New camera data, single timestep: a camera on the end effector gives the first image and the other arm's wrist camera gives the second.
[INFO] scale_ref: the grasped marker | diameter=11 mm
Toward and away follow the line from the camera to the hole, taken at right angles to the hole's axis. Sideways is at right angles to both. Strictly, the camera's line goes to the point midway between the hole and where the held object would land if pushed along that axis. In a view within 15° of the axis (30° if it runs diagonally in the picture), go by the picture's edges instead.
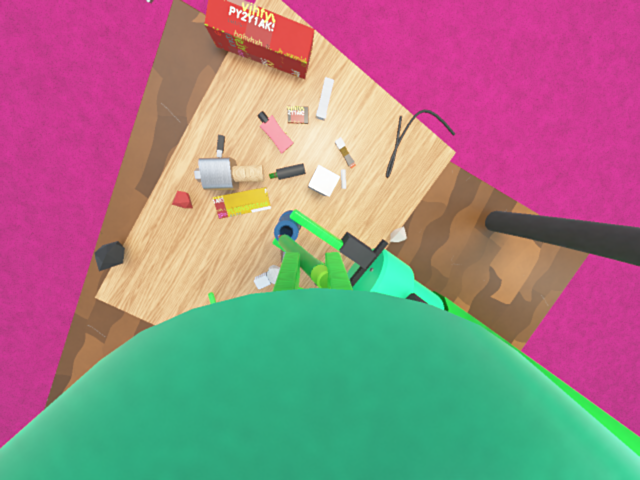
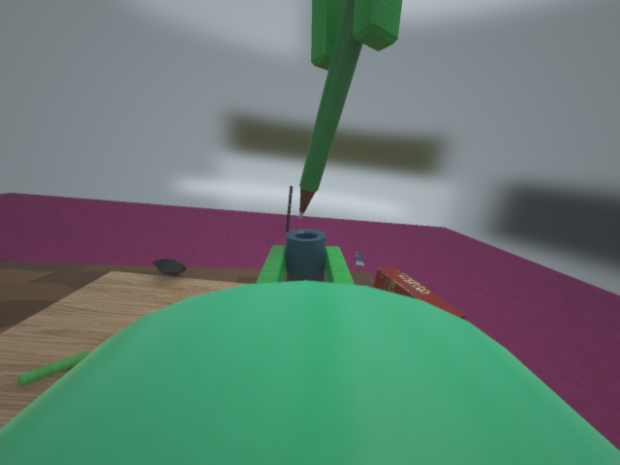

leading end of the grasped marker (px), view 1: (279, 235)
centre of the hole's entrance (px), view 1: (286, 232)
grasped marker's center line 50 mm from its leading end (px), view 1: (294, 249)
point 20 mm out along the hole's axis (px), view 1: (283, 238)
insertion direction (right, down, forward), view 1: [-0.03, -0.29, 0.96]
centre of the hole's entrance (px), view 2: (306, 234)
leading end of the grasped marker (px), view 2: (300, 218)
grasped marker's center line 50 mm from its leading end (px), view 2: (323, 133)
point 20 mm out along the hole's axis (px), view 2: (306, 201)
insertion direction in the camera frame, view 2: [-0.02, 0.96, 0.29]
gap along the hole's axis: 8.8 mm
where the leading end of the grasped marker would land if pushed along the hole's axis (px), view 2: (299, 232)
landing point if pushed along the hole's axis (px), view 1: (280, 233)
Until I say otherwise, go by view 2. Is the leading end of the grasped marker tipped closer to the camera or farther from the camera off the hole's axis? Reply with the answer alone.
farther
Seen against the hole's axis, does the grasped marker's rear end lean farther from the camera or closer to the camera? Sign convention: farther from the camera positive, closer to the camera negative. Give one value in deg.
-17
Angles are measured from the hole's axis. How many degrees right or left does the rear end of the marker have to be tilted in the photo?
13° left.
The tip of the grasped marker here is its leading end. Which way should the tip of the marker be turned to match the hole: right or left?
Right
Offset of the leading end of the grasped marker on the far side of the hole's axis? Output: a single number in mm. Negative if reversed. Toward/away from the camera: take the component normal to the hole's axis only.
4.5
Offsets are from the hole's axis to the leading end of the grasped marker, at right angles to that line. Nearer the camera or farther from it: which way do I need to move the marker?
Nearer the camera.
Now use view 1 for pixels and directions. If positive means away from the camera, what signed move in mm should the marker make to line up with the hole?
-3.2 mm
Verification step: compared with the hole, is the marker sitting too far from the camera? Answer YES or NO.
YES
